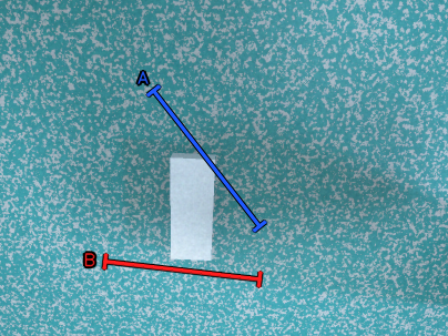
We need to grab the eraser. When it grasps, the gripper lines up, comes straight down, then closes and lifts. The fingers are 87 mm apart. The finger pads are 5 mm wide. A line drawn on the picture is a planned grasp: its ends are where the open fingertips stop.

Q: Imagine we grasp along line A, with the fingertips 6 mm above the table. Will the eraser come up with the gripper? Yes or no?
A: No
